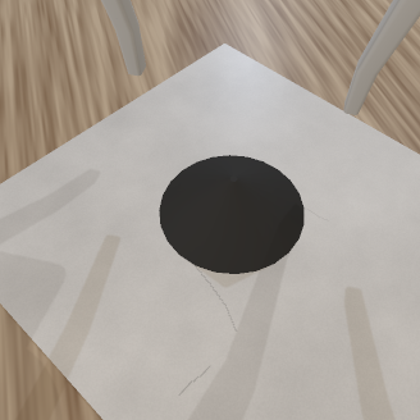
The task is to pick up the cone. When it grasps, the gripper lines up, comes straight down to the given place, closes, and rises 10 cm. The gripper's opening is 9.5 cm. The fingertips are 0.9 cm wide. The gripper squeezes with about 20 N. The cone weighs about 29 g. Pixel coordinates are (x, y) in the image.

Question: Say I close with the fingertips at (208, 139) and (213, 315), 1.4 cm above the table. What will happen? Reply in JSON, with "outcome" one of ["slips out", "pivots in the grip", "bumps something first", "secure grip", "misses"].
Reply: {"outcome": "slips out"}
